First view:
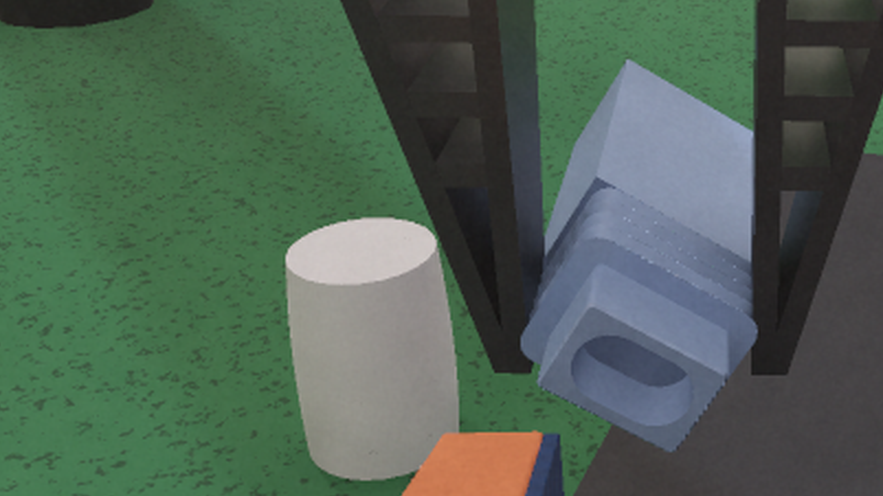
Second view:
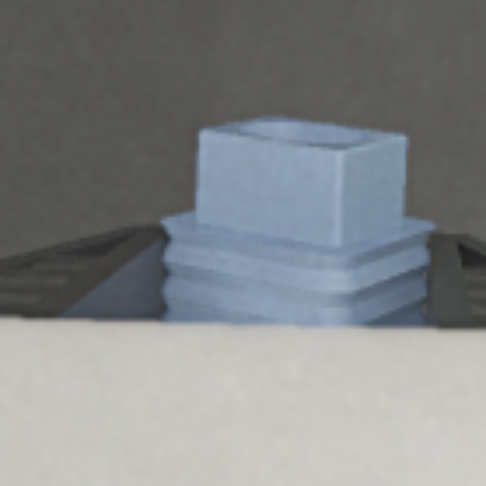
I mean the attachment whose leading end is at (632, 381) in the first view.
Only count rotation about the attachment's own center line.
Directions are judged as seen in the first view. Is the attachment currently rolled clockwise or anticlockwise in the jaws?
Clockwise
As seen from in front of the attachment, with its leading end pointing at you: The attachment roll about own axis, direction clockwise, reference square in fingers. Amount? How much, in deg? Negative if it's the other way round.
+31.4
